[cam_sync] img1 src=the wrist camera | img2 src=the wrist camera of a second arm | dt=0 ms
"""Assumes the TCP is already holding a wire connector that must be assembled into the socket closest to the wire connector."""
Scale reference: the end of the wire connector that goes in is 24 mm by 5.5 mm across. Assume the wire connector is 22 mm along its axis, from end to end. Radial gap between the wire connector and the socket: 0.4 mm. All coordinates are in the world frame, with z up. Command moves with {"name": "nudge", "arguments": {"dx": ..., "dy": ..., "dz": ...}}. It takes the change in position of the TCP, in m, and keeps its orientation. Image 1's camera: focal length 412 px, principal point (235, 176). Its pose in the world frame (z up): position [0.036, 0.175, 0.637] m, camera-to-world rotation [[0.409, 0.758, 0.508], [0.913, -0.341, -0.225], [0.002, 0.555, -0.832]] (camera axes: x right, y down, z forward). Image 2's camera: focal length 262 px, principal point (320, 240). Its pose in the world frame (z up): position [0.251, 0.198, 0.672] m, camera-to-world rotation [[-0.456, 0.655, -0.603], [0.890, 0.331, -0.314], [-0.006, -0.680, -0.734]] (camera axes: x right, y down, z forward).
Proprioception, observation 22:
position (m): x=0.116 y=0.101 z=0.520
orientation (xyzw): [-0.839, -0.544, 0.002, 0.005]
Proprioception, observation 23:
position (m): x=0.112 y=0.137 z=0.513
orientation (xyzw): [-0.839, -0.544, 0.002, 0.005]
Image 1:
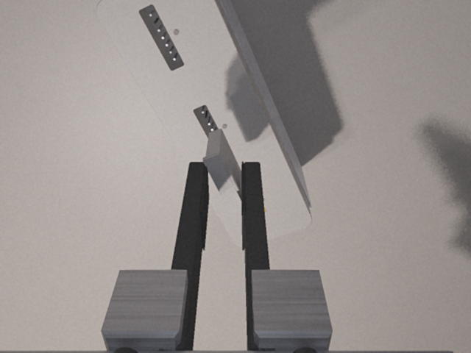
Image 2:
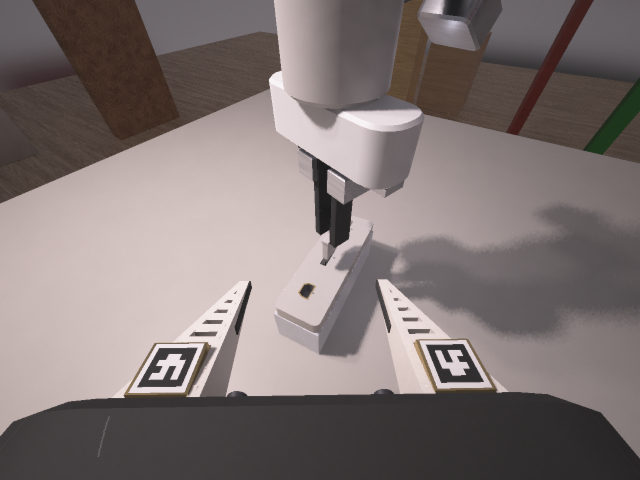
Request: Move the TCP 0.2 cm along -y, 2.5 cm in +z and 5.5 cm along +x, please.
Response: {"name": "nudge", "arguments": {"dx": 0.055, "dy": -0.002, "dz": 0.025}}
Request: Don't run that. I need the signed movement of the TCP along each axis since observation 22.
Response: x=-0.004 y=0.036 z=-0.007
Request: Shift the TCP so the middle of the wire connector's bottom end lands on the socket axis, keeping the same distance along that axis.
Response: {"name": "nudge", "arguments": {"dx": -0.005, "dy": -0.005, "dz": 0.000}}
